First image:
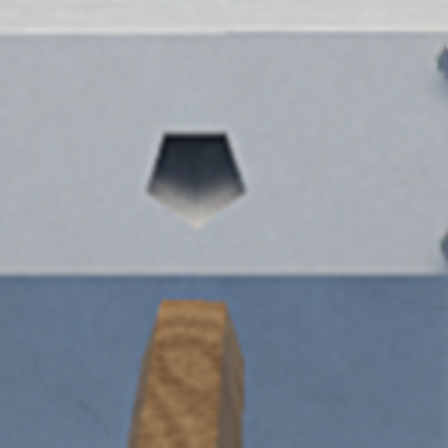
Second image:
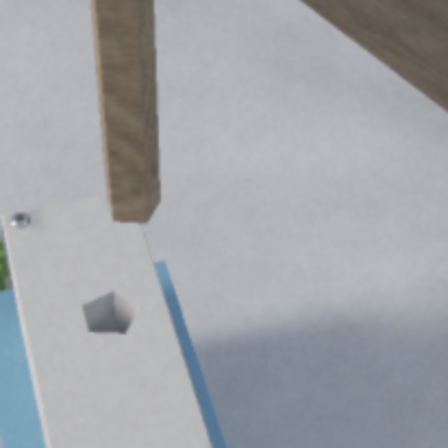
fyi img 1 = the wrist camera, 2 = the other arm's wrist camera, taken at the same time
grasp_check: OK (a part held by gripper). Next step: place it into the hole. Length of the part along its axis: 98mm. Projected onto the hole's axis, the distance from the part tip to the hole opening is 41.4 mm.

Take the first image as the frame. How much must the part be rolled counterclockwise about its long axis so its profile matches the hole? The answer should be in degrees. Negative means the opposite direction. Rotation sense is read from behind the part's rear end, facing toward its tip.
+1

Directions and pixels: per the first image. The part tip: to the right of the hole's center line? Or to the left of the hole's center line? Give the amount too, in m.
0.000 m

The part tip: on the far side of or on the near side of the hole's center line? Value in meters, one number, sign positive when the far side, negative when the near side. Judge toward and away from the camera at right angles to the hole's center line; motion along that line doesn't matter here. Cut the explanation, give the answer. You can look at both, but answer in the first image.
+0.009

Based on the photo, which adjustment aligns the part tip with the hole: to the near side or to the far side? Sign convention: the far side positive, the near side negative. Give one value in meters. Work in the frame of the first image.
-0.009
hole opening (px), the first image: (195, 175)
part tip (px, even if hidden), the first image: (193, 342)
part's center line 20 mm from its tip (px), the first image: (185, 414)
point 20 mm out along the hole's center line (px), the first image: (195, 222)
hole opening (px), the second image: (109, 313)
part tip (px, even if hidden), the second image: (132, 207)
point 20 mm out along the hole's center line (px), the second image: (105, 267)
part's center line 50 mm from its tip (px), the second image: (124, 60)
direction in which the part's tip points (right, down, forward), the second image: [-0.03, 0.63, 0.77]
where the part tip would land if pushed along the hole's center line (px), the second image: (139, 309)
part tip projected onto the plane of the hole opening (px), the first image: (194, 227)
